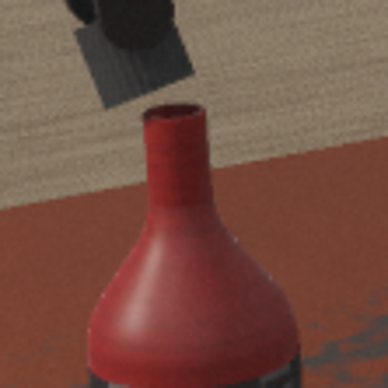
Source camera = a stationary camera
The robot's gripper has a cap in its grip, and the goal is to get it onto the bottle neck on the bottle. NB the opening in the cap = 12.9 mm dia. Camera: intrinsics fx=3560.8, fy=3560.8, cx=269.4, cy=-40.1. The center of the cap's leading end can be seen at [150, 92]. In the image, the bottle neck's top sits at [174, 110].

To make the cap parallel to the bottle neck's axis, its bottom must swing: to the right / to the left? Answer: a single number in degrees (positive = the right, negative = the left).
-17

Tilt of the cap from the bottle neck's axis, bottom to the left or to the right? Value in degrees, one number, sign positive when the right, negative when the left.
17

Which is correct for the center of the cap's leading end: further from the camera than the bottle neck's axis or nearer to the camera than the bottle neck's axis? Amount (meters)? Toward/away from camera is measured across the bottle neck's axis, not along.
Can't tell exactly from this view: probably between 0.0050 m nearer and 0.0060 m further. I'd look again from closer, or from another side.

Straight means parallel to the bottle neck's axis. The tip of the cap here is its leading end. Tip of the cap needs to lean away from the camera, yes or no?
Yes

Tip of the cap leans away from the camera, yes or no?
No

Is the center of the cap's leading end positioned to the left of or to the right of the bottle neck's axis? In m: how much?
0.0038 m left

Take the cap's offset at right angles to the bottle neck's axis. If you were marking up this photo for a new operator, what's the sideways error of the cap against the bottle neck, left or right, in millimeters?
Left, 3.8 mm

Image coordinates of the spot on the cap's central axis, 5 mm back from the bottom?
[139, 65]

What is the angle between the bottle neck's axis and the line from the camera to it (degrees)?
75

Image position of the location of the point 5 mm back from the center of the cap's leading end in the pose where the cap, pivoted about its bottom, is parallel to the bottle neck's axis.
[148, 64]

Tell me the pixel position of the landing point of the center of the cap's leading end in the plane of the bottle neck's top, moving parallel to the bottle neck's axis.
[151, 110]
